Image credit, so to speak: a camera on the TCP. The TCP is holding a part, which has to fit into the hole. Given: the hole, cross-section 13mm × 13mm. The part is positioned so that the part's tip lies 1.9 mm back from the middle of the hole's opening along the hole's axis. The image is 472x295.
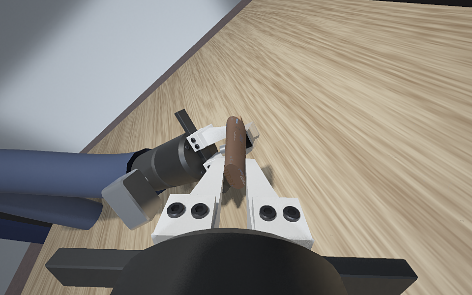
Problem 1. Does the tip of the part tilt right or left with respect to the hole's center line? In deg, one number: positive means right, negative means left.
-13
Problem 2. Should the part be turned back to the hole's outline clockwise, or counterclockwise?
counterclockwise
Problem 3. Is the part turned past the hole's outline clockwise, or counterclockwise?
clockwise
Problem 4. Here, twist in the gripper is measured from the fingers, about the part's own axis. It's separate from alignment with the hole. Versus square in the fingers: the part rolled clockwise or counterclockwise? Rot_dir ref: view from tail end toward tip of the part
Counterclockwise
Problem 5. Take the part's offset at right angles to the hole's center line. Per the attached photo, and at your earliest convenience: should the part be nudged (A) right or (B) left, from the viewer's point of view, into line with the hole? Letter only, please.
A
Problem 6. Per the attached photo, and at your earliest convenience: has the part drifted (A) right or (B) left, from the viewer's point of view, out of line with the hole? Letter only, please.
B
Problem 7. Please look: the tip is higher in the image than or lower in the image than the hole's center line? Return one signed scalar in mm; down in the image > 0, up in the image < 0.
-19
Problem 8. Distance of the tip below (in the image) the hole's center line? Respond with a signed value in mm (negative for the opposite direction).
-19
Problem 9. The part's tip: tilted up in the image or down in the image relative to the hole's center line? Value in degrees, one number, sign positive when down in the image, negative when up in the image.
-8
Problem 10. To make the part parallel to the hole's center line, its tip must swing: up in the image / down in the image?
Down
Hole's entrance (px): (243, 142)
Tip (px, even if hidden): (236, 122)
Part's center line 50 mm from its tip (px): (235, 152)
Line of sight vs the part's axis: 23°
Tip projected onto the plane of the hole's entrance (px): (237, 122)
